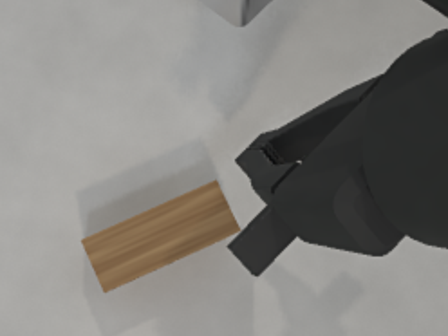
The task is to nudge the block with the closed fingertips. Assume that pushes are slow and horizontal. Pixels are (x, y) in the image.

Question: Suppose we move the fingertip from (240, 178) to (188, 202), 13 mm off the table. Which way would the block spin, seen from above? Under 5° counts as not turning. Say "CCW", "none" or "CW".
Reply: CCW
